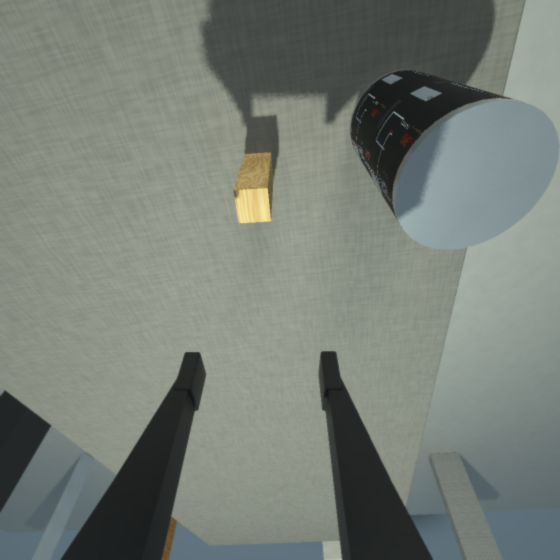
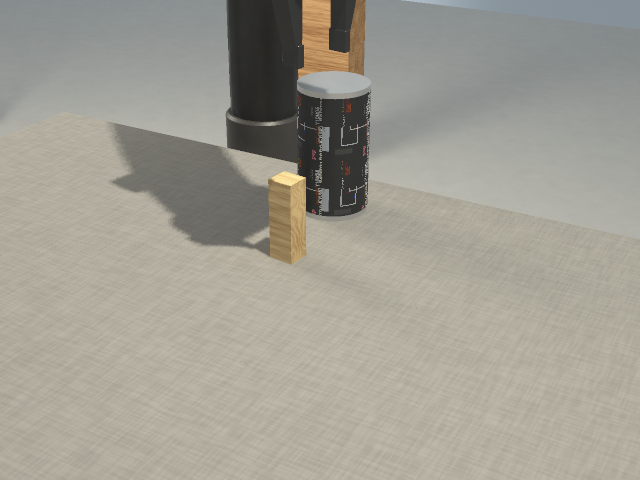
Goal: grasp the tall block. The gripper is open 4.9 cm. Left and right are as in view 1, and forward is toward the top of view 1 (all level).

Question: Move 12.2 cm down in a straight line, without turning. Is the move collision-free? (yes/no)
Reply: yes
